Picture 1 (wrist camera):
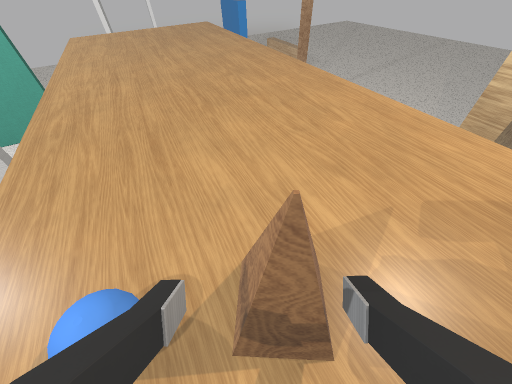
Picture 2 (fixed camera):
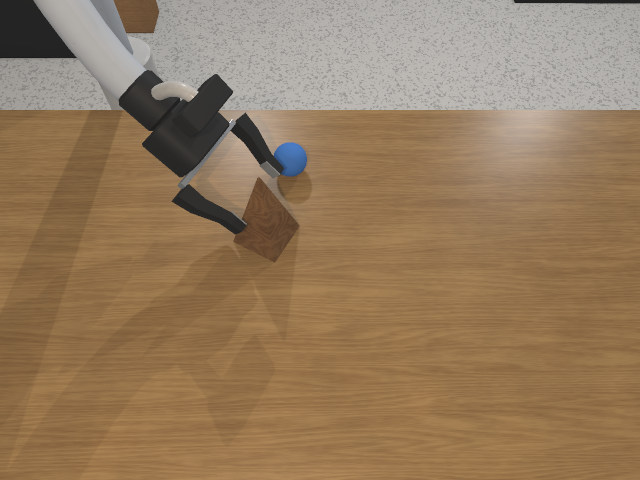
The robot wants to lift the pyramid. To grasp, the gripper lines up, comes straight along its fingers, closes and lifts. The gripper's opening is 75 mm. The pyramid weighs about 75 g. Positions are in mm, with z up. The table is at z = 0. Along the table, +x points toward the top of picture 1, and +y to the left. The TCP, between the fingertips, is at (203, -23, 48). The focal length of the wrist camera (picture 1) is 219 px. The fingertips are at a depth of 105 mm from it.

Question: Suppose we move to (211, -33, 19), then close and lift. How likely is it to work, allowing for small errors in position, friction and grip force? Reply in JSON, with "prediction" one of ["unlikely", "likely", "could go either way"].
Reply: {"prediction": "likely"}

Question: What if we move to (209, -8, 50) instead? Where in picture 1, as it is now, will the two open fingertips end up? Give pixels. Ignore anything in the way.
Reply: (156, 282) and (308, 279)

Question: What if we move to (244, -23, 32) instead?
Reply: (206, 239) and (319, 236)
